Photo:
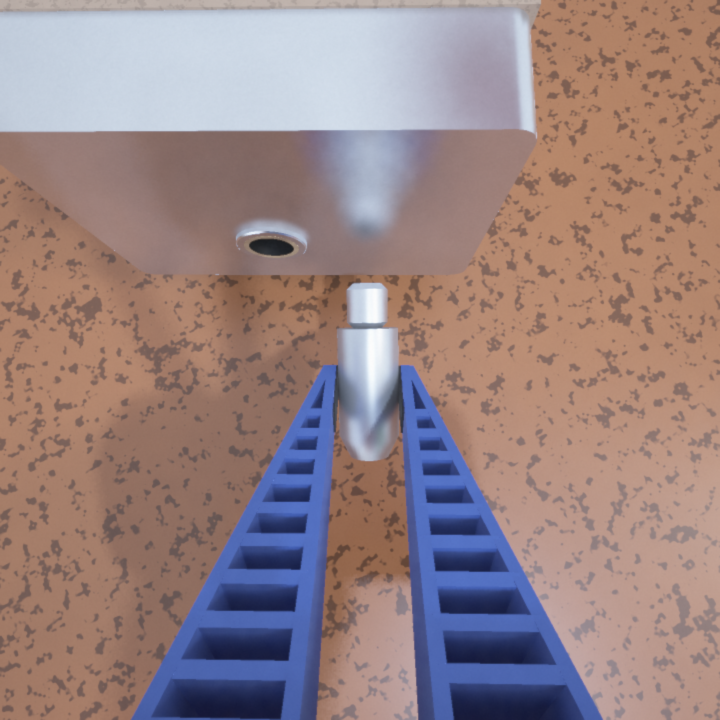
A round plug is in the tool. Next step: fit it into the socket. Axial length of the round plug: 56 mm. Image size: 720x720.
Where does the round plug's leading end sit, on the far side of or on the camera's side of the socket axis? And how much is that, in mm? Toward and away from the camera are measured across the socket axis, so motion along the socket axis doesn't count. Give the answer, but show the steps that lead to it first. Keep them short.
Tip at (366, 283), socket at (271, 247)
Gap along the axis ≈ 7.5 mm
Pushed straight in, it lands at (366, 261)
Its miss has a component of 10.1 px away from the camera
Scale that way ≈ 1.24 px/mm
Offset = 10.1 / 1.24 = 8.1 mm
Answer: Far side, 8.1 mm

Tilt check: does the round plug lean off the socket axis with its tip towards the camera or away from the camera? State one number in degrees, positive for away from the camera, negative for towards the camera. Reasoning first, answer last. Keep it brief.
If it were straight, the round plug would be seen about 71° from end-on
It's seen about 87° from end-on
Its back end leans 87 - 71 = 16° away from the camera, so its tip points towards the camera
Answer: -16

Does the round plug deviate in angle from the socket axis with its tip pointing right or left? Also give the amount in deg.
Left, 3°
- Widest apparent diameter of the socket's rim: 45 px
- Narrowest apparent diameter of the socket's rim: 17 px
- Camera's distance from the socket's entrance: 14.9 cm
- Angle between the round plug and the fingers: 56°
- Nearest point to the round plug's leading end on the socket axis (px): (270, 271)
